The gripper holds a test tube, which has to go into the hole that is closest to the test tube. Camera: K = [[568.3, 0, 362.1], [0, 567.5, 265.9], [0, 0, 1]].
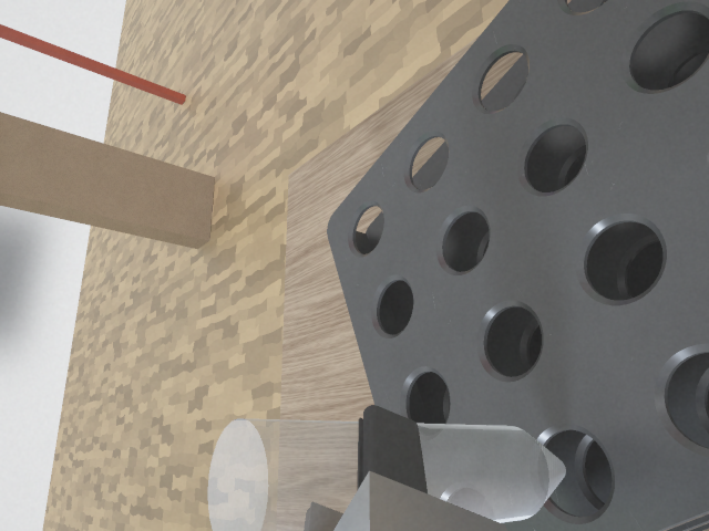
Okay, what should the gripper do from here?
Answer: Shift the test tube 1.0 mm down in the image. Then slide it straight in.
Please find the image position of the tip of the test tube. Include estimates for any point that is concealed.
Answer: [556, 469]
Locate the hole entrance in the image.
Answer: [569, 472]
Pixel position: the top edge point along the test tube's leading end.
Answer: [555, 458]
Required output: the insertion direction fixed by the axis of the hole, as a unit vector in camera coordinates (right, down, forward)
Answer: [0.79, 0.19, 0.59]
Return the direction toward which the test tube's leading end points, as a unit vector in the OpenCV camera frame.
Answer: [0.78, 0.18, 0.60]
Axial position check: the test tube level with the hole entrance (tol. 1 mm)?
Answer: No
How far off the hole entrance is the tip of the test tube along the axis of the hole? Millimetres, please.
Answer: 7.2 mm
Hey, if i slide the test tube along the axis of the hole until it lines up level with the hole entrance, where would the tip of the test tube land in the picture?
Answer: [569, 469]
